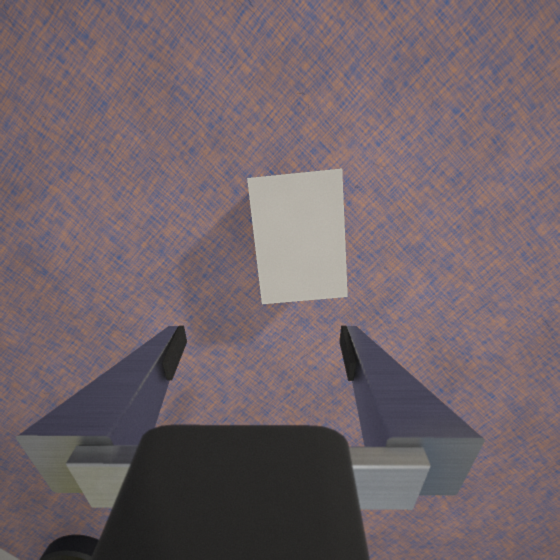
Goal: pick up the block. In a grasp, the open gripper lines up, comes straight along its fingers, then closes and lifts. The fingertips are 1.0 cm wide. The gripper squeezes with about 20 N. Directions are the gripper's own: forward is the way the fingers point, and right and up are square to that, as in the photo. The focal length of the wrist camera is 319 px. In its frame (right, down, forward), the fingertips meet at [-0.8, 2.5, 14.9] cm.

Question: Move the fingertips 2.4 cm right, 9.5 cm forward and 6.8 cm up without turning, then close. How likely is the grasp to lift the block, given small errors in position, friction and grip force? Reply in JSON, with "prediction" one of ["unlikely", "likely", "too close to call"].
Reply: {"prediction": "unlikely"}

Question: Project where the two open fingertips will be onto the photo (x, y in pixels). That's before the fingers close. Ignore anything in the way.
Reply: [248, 148] and [365, 147]

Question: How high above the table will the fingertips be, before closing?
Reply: 6.2 cm

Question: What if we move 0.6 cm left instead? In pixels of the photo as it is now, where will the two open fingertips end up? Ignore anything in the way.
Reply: [174, 333] and [327, 333]

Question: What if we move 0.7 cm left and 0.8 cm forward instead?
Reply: [175, 322] and [322, 322]

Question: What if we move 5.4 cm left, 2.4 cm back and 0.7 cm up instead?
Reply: [29, 359] and [212, 359]

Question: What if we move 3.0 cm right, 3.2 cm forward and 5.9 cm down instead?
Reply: [258, 372] and [370, 372]
